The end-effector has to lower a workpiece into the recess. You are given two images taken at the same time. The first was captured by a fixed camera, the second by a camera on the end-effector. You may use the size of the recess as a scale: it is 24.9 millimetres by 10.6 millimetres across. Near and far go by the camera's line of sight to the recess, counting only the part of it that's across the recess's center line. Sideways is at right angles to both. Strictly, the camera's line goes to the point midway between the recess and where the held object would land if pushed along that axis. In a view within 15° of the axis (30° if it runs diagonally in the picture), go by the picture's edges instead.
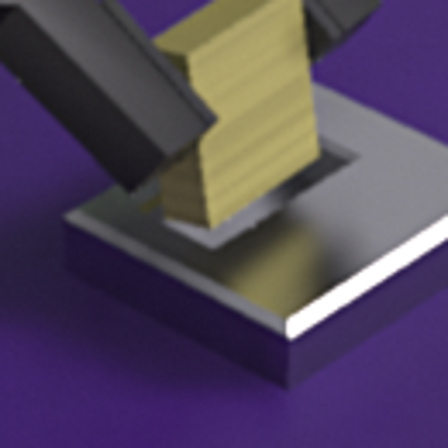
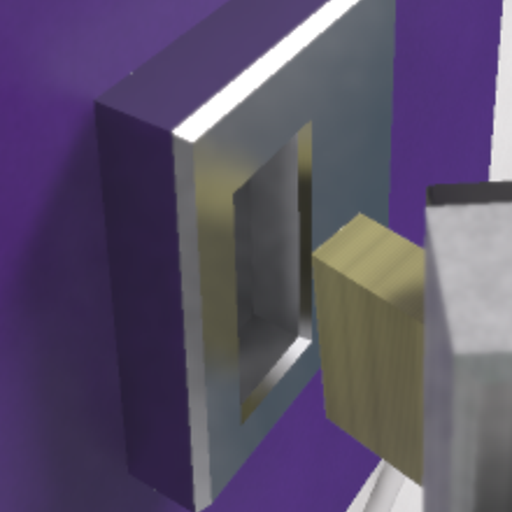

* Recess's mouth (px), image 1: x=249, y=181
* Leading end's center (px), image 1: x=242, y=188
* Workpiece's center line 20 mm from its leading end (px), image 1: x=223, y=35
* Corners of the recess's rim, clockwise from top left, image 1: x=145, y=207, x=284, y=123, x=352, y=156, x=213, y=242
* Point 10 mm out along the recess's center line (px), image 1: x=250, y=112
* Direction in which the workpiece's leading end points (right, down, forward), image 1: [0.19, 0.89, 0.41]
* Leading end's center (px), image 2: x=341, y=316
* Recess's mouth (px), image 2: x=275, y=274
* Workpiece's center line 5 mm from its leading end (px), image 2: x=382, y=343
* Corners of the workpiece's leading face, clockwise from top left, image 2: x=309, y=253, x=358, y=212, x=368, y=372, x=324, y=416
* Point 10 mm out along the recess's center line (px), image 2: x=373, y=318
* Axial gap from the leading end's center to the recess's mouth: 4 mm
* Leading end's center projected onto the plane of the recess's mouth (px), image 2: x=301, y=298
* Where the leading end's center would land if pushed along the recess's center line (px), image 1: x=242, y=218

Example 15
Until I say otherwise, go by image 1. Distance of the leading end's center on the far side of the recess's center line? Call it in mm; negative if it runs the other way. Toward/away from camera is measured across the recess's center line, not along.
-8

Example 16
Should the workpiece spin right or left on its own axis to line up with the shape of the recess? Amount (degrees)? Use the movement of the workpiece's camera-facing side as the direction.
Left, 4°

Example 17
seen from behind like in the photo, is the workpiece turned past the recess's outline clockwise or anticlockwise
anticlockwise

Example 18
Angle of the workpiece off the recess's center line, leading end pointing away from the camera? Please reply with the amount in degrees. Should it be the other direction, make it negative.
-8

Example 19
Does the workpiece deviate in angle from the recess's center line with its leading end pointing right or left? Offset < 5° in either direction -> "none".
Right

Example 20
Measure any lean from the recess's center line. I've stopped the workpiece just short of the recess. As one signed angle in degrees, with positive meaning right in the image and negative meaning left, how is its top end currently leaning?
-7°
